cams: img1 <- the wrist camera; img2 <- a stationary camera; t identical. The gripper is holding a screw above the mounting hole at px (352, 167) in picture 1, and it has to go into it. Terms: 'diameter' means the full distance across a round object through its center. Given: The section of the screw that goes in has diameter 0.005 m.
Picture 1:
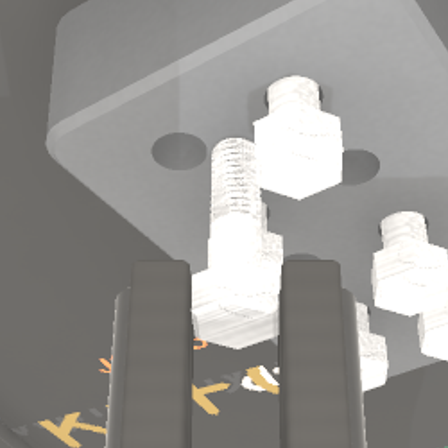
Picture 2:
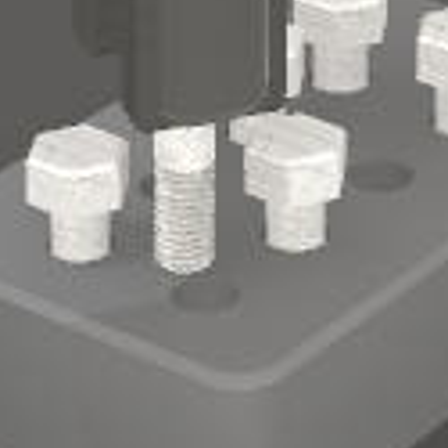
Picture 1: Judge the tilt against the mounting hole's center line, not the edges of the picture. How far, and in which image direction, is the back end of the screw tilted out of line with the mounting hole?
2° to the left
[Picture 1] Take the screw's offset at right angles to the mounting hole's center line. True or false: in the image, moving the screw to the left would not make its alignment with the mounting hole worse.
False
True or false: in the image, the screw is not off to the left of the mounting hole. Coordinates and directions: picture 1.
False
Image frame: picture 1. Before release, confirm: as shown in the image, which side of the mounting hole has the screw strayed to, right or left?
Left
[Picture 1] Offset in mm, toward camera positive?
4.0 mm
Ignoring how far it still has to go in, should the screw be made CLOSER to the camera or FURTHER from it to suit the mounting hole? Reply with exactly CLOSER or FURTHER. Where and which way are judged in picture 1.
FURTHER
